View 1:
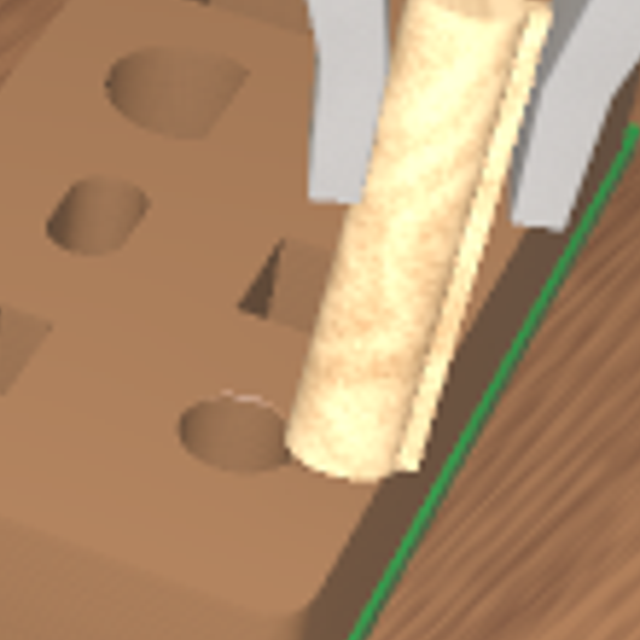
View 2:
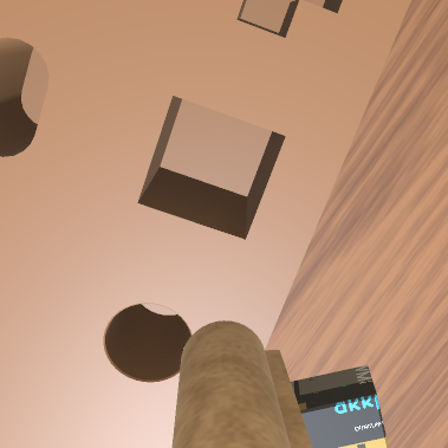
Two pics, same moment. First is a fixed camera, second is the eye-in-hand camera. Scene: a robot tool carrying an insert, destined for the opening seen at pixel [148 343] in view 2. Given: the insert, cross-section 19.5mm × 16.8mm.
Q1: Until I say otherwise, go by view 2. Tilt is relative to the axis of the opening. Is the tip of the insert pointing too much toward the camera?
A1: No
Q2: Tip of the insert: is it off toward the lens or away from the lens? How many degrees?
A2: Away from the lens, 12.2°
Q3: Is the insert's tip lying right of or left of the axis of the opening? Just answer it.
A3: right
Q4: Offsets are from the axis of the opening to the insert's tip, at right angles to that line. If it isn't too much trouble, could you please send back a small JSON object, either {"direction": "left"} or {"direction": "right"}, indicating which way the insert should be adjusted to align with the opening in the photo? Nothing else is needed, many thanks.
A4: {"direction": "left"}
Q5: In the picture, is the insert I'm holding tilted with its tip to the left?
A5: Yes
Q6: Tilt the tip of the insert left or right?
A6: Right
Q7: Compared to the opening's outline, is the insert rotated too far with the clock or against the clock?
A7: against
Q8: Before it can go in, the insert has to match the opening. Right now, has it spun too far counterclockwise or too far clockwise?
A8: counterclockwise
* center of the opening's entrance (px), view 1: (237, 433)
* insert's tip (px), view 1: (341, 449)
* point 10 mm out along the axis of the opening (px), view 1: (247, 382)
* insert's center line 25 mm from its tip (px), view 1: (382, 303)
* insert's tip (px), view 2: (223, 362)
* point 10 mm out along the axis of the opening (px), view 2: (138, 374)
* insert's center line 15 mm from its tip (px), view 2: (226, 398)
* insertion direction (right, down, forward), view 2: [-0.01, -0.26, 0.97]
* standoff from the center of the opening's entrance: 2.0 mm
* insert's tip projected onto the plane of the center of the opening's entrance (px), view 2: (224, 356)
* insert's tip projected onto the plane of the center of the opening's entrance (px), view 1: (339, 459)
